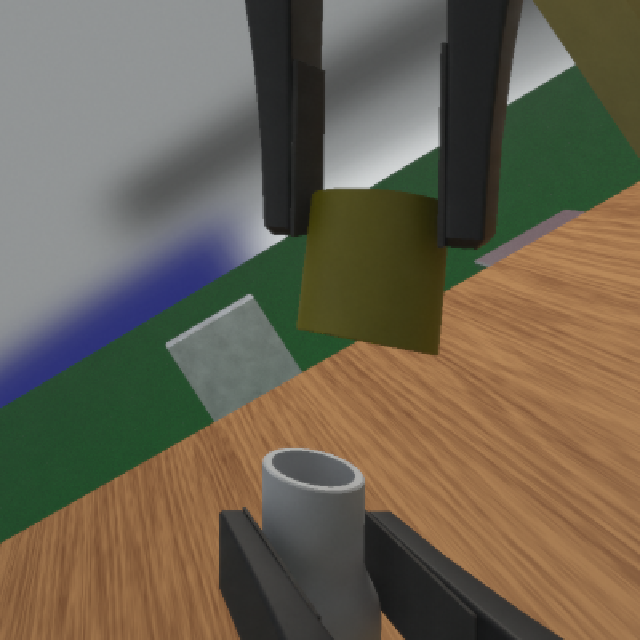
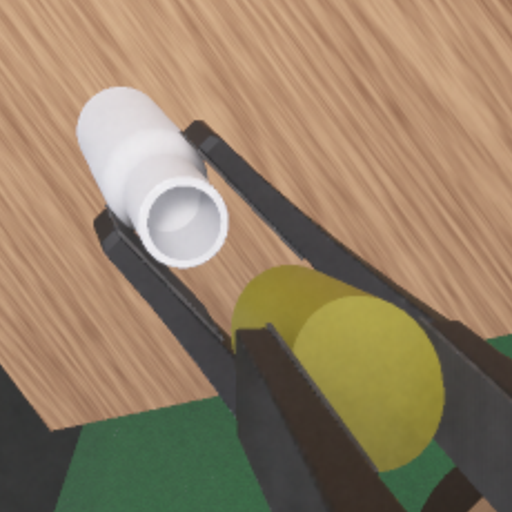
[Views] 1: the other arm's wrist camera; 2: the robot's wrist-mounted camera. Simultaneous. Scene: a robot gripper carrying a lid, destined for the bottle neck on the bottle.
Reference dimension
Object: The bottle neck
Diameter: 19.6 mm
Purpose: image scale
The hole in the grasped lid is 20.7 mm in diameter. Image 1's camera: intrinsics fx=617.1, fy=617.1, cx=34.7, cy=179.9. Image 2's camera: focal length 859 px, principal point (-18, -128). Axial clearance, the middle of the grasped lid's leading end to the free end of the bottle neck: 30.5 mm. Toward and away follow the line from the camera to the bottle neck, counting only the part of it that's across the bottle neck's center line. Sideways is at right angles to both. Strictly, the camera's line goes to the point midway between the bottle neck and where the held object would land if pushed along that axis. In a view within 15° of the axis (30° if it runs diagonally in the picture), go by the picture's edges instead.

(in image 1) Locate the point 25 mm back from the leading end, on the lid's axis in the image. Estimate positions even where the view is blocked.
(377, 211)
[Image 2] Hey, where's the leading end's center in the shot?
(295, 335)
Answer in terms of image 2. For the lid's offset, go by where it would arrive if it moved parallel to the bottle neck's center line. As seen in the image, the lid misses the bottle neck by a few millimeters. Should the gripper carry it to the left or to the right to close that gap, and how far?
To the left, 11.8 mm
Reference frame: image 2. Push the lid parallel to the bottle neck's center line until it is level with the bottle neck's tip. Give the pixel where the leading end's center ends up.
(238, 261)
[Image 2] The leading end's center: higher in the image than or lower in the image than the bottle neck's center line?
lower
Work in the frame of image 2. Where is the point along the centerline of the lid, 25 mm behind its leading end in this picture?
(360, 377)
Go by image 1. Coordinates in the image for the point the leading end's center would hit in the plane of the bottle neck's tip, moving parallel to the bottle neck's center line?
(361, 503)
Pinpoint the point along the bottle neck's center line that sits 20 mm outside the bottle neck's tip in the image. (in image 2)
(212, 263)
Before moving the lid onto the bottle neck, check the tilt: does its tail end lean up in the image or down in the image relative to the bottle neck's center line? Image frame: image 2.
up
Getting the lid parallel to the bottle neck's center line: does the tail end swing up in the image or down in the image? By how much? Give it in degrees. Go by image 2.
down, 14°
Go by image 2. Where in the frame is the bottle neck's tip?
(184, 222)
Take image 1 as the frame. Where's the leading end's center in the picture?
(363, 342)
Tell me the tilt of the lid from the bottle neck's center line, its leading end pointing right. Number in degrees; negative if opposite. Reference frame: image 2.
-1
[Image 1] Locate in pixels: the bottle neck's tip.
(312, 467)
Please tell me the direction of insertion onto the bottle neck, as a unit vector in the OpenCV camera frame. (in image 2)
[-0.03, 0.02, 1.00]
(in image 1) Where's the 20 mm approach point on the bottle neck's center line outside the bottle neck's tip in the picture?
(313, 373)
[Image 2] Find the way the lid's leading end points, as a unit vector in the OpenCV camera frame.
[-0.05, 0.26, 0.96]
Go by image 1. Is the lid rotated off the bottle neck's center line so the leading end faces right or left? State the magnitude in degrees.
left, 5°
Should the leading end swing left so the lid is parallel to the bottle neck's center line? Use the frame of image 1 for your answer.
no
